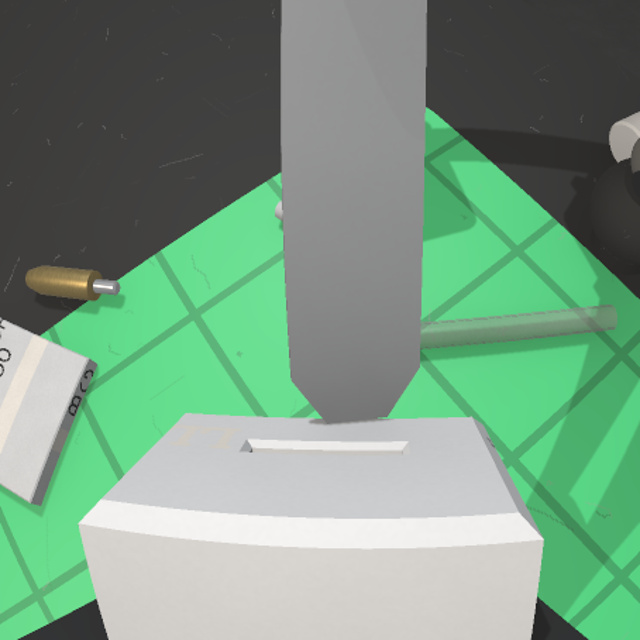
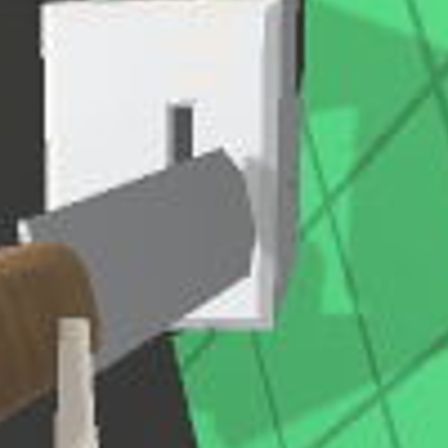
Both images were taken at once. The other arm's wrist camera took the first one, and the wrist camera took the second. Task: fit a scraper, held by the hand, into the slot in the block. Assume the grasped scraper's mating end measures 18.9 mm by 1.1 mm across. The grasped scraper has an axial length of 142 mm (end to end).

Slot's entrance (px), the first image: [325, 447]
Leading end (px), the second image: [248, 204]
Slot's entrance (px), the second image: [181, 178]
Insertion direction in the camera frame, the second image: [0.24, -0.34, 0.91]

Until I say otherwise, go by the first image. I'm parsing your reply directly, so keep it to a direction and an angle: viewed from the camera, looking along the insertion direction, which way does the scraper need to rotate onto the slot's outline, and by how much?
clockwise 14°
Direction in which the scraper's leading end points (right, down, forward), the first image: [-0.01, 0.97, 0.24]
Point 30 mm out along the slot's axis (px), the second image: [151, 208]

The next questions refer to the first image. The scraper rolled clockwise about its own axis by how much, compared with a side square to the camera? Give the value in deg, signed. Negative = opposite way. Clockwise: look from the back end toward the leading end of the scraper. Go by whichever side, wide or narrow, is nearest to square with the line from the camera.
-11

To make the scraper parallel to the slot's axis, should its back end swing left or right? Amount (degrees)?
1° right

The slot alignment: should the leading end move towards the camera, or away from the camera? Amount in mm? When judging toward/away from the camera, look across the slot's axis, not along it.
10 mm towards

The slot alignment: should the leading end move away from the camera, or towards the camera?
Towards
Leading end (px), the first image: [357, 419]
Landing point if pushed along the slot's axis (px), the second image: [249, 204]

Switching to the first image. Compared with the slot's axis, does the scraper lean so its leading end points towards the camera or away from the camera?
Away

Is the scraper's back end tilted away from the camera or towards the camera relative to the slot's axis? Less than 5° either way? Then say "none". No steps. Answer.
Towards
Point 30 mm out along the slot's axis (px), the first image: [320, 221]
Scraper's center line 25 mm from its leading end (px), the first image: [354, 259]
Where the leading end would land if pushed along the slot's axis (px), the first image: [357, 422]
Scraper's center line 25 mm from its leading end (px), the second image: [194, 232]
